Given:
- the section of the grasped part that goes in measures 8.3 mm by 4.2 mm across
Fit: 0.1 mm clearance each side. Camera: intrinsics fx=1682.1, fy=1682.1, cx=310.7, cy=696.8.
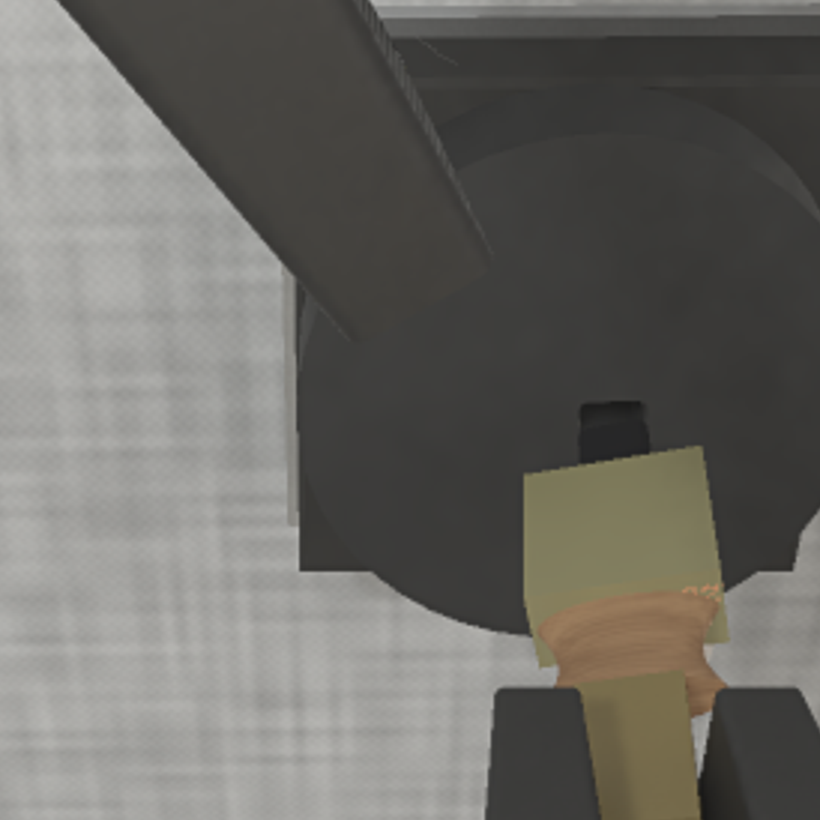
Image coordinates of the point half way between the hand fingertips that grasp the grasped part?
(635, 781)
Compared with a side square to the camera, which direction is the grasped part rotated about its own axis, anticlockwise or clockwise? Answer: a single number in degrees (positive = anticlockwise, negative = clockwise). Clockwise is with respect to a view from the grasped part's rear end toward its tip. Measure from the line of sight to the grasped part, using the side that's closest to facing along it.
5
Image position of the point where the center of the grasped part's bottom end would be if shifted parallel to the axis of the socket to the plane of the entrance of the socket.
(604, 397)
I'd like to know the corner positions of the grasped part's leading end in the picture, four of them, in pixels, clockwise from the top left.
(578, 429), (644, 418), (649, 446), (583, 457)
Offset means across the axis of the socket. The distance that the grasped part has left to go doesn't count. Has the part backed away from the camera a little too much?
No
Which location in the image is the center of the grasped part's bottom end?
(613, 437)
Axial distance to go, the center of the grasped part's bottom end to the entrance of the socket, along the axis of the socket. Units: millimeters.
10 mm
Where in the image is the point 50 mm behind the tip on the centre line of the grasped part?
(633, 702)
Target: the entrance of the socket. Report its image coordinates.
(612, 417)
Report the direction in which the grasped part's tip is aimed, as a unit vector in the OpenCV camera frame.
[0.10, -0.64, 0.77]
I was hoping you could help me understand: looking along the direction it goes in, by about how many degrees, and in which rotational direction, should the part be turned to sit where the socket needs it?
14° clockwise
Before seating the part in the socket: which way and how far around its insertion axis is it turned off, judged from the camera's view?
counterclockwise 14°
